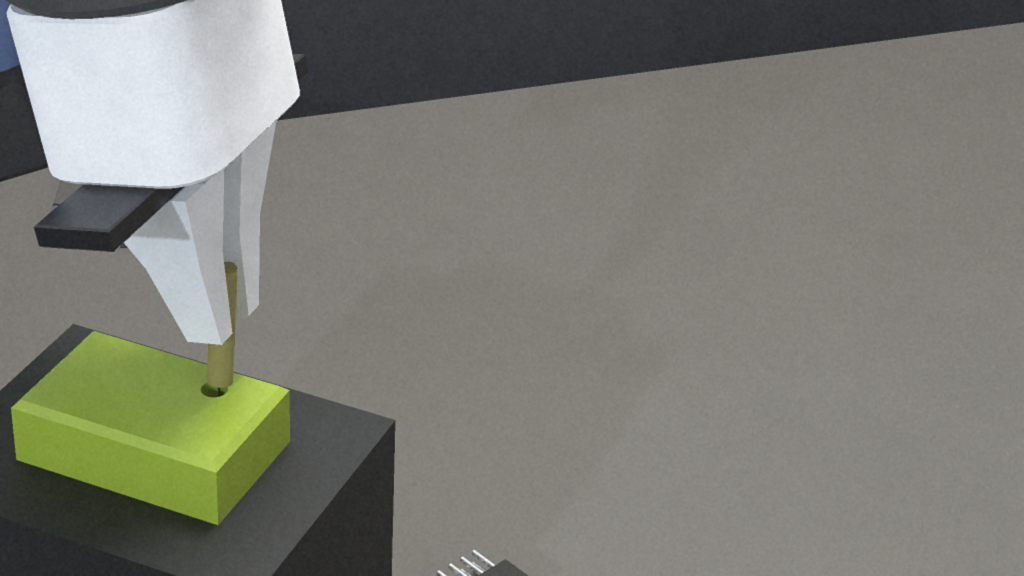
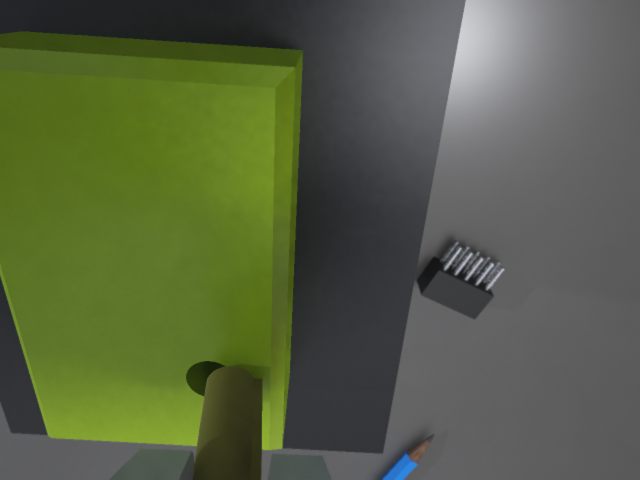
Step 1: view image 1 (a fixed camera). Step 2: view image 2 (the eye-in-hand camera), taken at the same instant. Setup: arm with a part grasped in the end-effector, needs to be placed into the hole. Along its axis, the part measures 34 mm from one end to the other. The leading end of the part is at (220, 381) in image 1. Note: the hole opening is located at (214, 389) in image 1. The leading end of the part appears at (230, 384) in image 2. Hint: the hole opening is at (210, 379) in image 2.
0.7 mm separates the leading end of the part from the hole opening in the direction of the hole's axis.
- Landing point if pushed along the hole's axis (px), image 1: (220, 383)
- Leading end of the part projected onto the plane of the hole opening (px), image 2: (231, 380)
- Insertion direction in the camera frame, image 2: [0.02, -0.47, 0.88]
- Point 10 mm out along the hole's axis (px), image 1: (213, 358)
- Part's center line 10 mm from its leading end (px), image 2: (225, 441)

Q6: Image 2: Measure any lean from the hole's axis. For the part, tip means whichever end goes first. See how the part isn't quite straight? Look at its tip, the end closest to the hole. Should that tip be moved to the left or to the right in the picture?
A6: Right

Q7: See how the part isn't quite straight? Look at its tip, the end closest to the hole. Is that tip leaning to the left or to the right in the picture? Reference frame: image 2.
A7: Left
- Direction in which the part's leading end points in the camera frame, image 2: [-0.10, -0.47, 0.87]
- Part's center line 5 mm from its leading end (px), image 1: (220, 364)
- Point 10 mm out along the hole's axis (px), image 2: (193, 435)
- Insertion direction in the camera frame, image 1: [-0.05, 0.83, 0.55]

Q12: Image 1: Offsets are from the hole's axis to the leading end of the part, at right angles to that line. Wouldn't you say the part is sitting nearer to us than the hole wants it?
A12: No

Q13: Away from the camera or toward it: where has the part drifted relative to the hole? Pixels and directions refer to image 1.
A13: Away from it
